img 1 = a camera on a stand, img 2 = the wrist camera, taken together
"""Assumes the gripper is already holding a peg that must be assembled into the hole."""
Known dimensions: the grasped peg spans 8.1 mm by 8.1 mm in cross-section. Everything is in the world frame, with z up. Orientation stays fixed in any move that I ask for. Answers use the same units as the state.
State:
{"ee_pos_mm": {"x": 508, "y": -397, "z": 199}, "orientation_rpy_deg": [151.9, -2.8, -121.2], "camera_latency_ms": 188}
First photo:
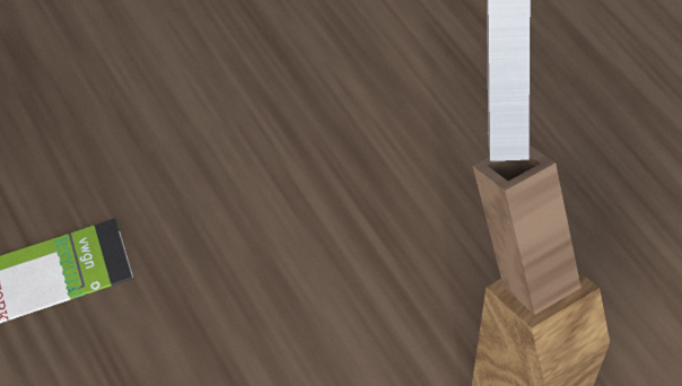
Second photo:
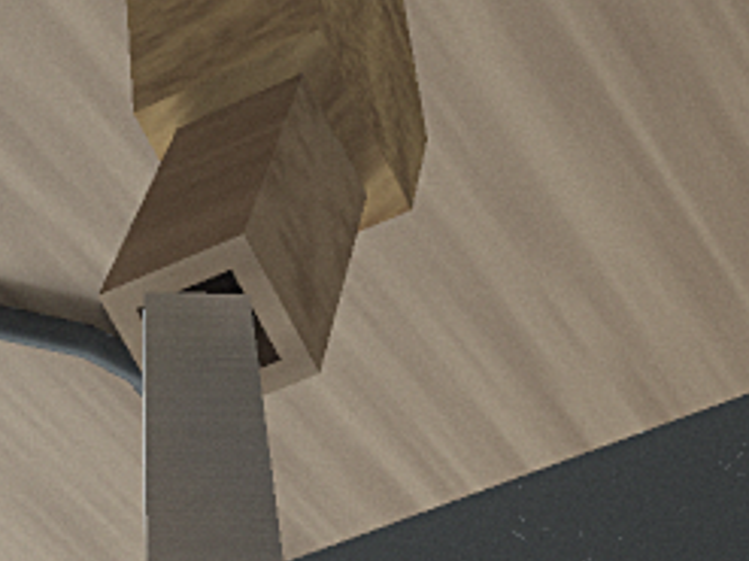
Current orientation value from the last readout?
[151.9, -2.8, -121.2]
